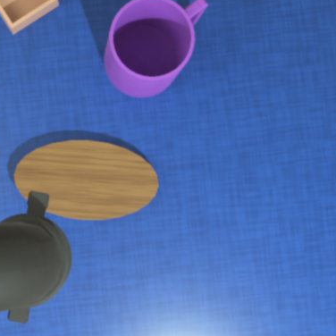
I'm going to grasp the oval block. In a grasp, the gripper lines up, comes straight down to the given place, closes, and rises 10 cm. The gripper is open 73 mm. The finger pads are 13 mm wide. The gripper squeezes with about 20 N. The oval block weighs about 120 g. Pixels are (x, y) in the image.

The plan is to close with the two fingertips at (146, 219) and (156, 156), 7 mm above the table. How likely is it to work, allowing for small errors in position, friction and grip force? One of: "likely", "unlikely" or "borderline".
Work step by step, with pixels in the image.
Way in: clear.
The fingers overlap it by 11 mm from their tips.
They meet a corner or a slope.
That's too steep for friction to hold.
Answer: unlikely
